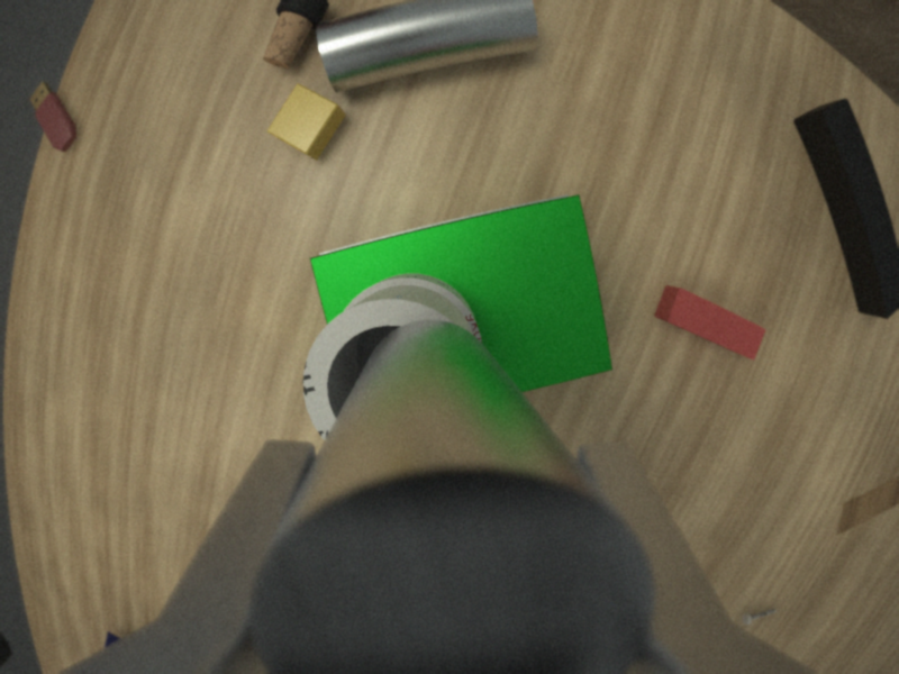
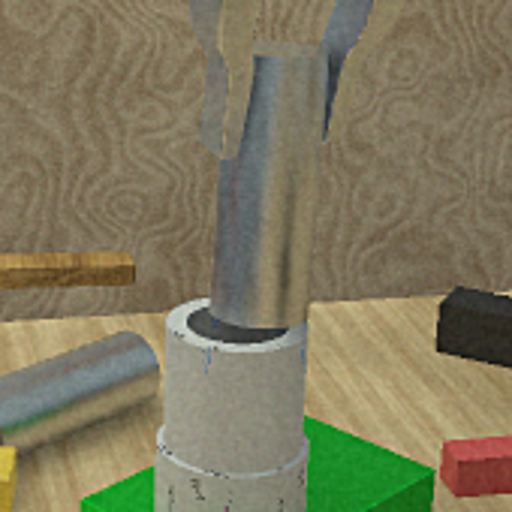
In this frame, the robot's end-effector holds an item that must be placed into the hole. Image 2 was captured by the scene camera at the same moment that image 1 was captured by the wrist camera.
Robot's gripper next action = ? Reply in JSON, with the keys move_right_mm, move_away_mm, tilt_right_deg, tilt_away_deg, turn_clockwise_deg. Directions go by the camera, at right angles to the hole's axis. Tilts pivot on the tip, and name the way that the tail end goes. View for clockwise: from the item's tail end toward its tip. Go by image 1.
{"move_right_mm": -7.6, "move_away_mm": 3.6, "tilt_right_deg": -3, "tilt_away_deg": 3, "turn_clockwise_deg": 0}
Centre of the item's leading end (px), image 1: [430, 386]
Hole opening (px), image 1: [392, 391]
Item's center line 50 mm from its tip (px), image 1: [440, 492]
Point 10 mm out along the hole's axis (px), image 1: [386, 406]
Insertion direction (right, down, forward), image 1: [0.01, -0.18, 0.98]
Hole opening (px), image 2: [237, 323]
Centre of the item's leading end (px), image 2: [258, 311]
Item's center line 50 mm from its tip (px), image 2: [270, 139]
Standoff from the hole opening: 1.2 mm
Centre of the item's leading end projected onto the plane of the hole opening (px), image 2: [258, 315]
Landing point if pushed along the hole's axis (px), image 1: [430, 384]

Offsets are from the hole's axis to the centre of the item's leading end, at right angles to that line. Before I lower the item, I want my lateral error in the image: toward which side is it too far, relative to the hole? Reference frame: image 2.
The right.
